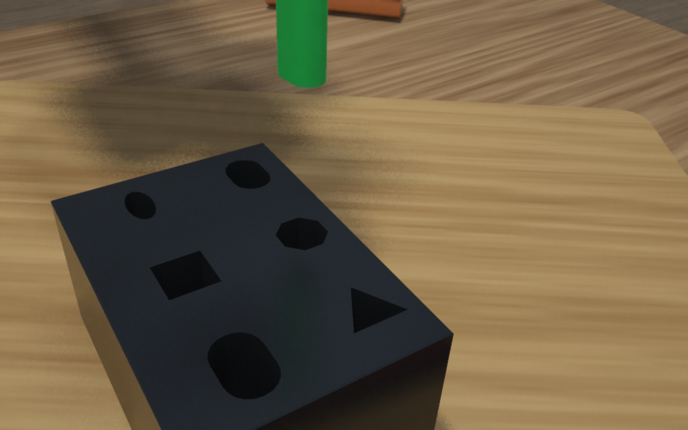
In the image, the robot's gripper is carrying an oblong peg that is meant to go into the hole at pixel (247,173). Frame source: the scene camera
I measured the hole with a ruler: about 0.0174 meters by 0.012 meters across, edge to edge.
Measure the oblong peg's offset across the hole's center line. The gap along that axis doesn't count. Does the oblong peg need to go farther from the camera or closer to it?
Farther from the camera, by 7.1 mm.
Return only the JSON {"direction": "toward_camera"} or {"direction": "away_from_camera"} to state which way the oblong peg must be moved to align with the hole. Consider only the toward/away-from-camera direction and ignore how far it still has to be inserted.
{"direction": "away_from_camera"}
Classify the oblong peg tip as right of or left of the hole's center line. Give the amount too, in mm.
16.9 mm right
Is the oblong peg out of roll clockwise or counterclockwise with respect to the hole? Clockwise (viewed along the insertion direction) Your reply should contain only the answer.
counterclockwise
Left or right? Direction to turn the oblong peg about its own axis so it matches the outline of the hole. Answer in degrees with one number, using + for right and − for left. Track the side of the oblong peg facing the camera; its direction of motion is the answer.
-8.9
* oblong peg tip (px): [301, 76]
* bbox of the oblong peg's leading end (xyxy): [277, 65, 326, 87]
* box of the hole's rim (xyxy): [225, 159, 270, 188]
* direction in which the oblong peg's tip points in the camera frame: [-0.03, 0.81, 0.59]
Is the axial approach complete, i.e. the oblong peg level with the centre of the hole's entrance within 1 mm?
no
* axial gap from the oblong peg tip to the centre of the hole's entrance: 37.3 mm
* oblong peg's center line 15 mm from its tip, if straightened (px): [302, 25]
